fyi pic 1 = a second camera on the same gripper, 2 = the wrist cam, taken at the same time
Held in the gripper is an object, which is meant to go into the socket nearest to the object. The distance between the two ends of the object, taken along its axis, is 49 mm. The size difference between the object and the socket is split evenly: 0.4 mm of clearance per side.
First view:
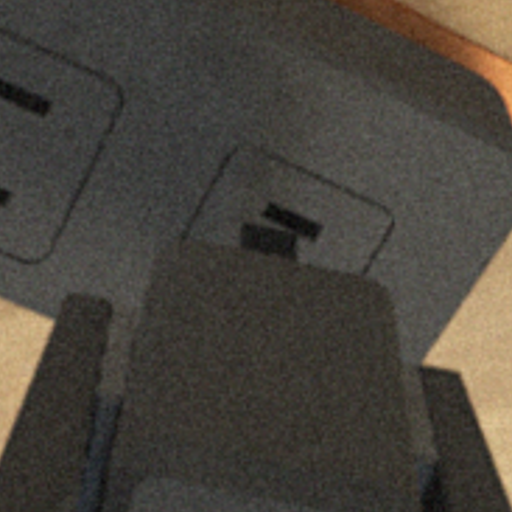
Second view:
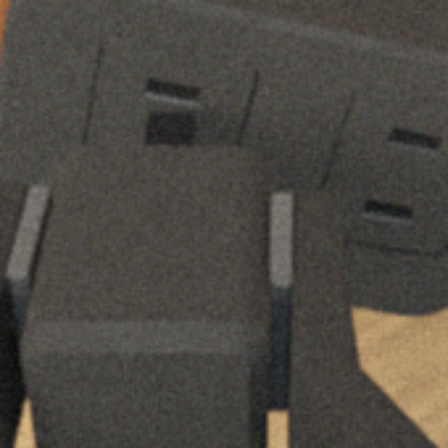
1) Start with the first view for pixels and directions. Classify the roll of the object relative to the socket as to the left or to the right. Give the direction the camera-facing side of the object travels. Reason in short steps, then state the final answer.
Across its tip, its midline runs from [228, 272] to [282, 284]
Matched to the socket, that would run from [231, 267] to [280, 289]
So it's rolled about 13° to the left
Answer: left
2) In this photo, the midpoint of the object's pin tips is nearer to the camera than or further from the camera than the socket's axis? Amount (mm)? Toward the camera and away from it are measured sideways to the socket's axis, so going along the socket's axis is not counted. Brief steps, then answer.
The first view: tip at [255, 278], socket at [267, 265]
The second view: tip at [173, 154], socket at [164, 130]
Let g be the gap along the axis, d the offset away from the first view's camera, and s the offset to the right in the first view
s ≈ -1.3 mm
In the first view it looks 1.5 mm out along the axis: 0.52 g + 0.85 d + 0.01 s = 1.5
In the second view it looks 3.1 mm out along the axis: 0.57 g - 0.78 d + 0.26 s = 3.1
Solving: g = 4.6 mm, d = -1.0 mm
Answer: nearer, 1.0 mm
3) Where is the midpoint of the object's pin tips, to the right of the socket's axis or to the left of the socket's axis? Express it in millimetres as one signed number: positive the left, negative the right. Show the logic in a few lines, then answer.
Tip at [255, 278], socket at [267, 265]
Gap along the axis ≈ 4.6 mm
Pushed straight in, it lands at [256, 257]
Its miss has a component of 11.2 px to the left
Scale that way ≈ 8.51 px/mm
Offset = 11.2 / 8.51 = 1.3 mm
Answer: +1.3
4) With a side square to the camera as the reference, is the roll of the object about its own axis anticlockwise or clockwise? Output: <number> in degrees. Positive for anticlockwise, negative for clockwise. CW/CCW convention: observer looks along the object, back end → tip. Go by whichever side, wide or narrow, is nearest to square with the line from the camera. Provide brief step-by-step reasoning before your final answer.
Across its tip, its midline runs from [228, 272] to [282, 284]
Square to the camera, that would run from [228, 276] to [283, 280]
So it's rolled about 11° clockwise
Answer: -11
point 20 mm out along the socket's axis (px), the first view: [263, 367]
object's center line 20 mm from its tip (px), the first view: [249, 386]
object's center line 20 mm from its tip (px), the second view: [165, 250]
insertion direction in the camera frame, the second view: [0.00, -0.59, 0.81]
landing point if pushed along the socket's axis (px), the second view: [175, 134]
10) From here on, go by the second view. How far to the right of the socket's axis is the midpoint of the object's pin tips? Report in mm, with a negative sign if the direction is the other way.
+1.6
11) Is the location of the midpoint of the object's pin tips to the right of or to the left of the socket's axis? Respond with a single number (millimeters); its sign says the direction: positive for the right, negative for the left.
+1.6
